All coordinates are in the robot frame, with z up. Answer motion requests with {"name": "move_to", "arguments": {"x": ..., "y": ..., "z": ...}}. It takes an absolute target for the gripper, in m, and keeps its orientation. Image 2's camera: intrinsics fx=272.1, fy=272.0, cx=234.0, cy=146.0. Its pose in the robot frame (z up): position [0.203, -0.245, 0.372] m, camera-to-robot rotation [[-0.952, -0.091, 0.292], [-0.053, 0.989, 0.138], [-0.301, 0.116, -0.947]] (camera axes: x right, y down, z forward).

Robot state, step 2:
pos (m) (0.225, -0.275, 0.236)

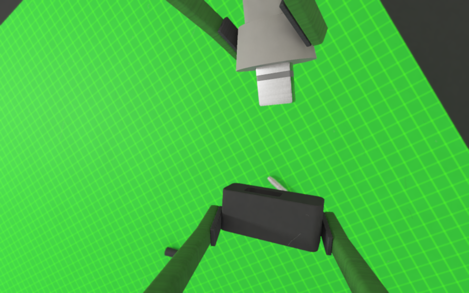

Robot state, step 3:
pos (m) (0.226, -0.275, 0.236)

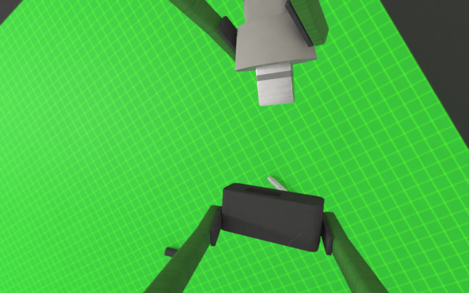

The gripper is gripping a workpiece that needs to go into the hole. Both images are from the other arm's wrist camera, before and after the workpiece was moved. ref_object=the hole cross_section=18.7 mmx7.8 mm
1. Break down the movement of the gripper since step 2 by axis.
(0.001, 0.000, 0.000)
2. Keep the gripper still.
{"name": "move_to", "arguments": {"x": 0.226, "y": -0.275, "z": 0.236}}
